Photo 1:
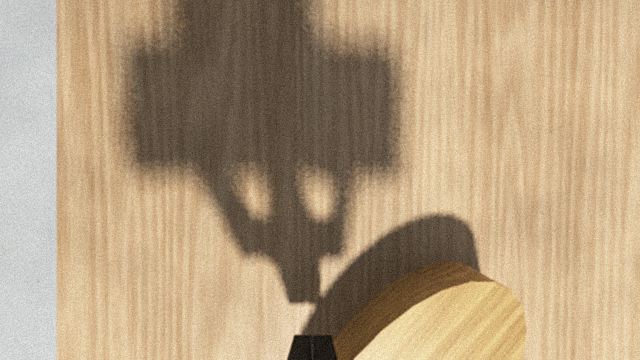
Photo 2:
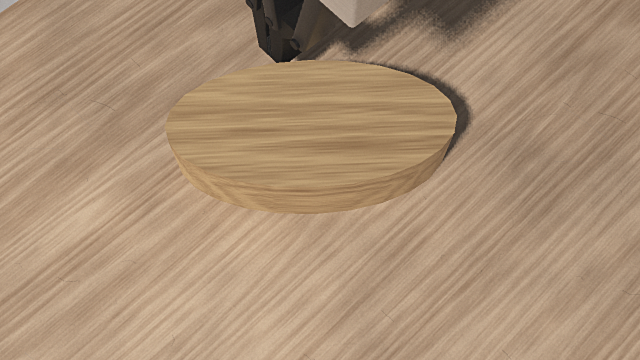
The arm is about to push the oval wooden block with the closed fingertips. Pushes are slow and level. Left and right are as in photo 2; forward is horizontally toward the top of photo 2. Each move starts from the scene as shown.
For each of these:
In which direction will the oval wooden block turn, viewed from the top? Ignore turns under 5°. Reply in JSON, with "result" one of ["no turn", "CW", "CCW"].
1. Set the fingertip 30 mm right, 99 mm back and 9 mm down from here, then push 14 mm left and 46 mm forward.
{"result": "no turn"}
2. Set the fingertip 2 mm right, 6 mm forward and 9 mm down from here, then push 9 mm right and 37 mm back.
{"result": "no turn"}
